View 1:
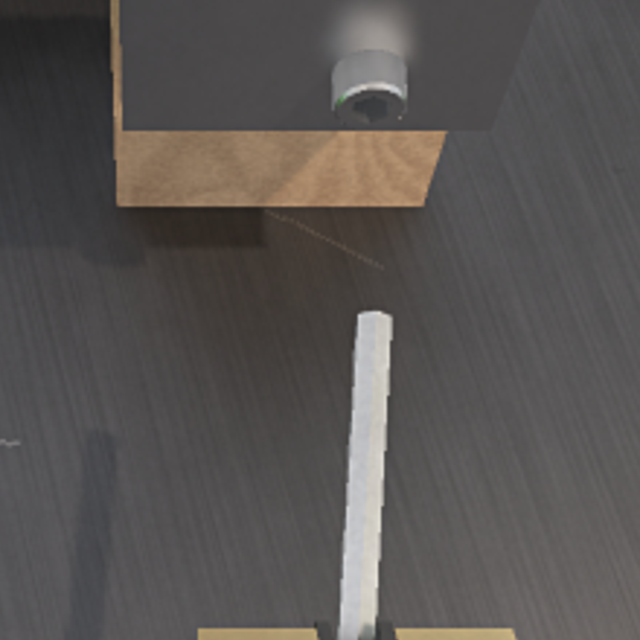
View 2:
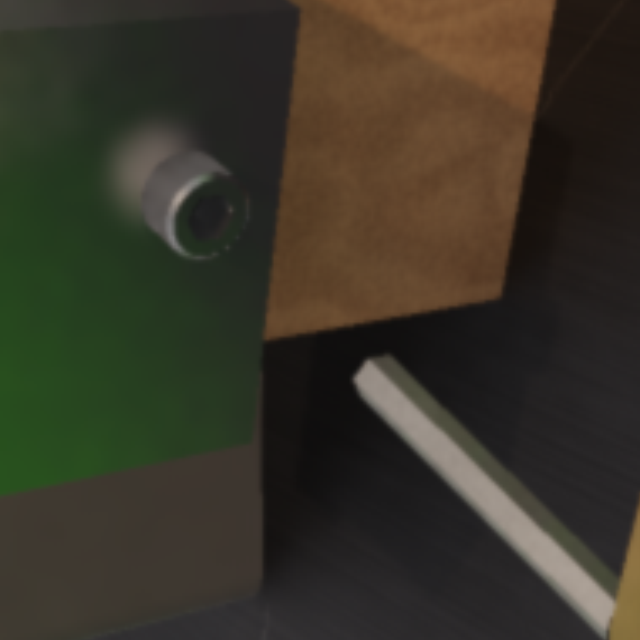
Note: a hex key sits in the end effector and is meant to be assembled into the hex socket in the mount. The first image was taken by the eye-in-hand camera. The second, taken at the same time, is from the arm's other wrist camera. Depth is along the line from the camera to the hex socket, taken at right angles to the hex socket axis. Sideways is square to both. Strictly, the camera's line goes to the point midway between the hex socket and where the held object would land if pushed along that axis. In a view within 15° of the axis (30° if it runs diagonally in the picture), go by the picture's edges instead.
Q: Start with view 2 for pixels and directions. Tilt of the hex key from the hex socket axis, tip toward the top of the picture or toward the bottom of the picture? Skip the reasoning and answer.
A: up

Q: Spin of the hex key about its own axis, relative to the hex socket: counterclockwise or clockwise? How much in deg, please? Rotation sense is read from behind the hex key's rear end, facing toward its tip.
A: 0°

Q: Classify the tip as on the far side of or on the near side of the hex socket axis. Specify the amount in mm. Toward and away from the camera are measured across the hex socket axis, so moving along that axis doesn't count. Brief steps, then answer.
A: View 2: tip at [373, 373], hex socket at [210, 218]
View 1: tip at [373, 317], hex socket at [370, 110]
Let g be the gap along the axis, d the offset away from view 2's camera, and s the offset downward in view 2
s ≈ 0.7 mm
In view 2 it looks 16.7 mm out along the axis: 0.64 g + 0.77 d = 16.7
In view 1 it looks -1.0 mm across the axis (right is positive): -0.8 d - 0.6 s = -1.0
Solving: g = 25.2 mm, d = 0.7 mm
Final answer: far side, 0.7 mm

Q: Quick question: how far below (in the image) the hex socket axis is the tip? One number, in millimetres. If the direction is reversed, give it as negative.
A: 0.7

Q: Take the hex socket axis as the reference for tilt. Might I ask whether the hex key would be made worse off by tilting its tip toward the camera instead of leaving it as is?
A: Yes
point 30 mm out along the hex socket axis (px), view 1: [386, 360]
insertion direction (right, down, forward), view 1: [0.00, -0.95, 0.32]
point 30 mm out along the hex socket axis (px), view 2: [409, 392]
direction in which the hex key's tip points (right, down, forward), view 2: [-0.61, -0.63, 0.49]
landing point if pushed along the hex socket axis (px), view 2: [209, 229]
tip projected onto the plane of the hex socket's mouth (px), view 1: [361, 110]

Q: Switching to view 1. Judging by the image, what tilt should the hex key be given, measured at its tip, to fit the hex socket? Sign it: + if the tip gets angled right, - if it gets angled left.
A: -6°

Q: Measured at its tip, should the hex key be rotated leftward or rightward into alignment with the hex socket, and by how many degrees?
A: Leftward, 6°
